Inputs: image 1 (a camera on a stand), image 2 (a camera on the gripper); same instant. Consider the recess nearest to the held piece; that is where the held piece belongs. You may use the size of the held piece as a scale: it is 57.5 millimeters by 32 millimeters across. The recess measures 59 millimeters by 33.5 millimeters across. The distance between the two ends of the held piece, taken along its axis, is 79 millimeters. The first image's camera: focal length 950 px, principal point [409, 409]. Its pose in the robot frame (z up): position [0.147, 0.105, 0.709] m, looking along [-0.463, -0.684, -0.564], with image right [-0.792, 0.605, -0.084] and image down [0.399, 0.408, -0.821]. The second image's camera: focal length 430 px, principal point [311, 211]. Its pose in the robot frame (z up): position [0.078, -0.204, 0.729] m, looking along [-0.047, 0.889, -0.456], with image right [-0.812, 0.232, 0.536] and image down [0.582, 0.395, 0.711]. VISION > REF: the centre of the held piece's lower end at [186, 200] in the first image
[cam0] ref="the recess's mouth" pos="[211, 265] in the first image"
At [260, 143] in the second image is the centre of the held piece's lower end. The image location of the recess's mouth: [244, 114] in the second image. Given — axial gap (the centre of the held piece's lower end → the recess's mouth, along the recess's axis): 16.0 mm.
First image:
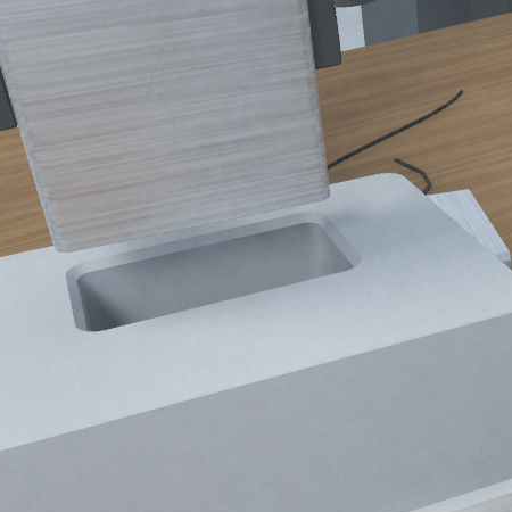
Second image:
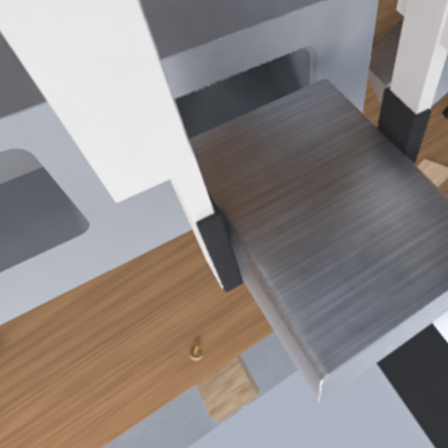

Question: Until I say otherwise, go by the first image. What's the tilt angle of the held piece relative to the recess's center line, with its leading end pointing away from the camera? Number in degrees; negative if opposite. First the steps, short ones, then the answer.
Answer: If it were straight, the held piece would be seen about 70° from end-on
It's seen about 70° from end-on
Its rear end leans 70 - 70 = 0°
=> 0
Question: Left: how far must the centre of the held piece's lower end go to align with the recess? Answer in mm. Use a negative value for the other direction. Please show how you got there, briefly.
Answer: Leading end at [186, 200], recess at [211, 265]
Gap along the axis ≈ 16.0 mm
Pushed straight in, it lands at [201, 266]
Its miss has a component of 9.4 px left
Scale that way ≈ 4.47 px/mm
Offset = 9.4 / 4.47 = 2.1 mm
=> -2.1
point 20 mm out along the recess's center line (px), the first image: [192, 181]
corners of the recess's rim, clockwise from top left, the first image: [72, 267], [314, 212], [357, 263], [86, 330]
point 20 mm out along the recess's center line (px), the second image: [271, 149]
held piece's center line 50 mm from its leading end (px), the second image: [344, 249]
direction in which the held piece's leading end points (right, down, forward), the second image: [-0.55, -0.70, 0.45]
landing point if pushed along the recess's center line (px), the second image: [239, 115]
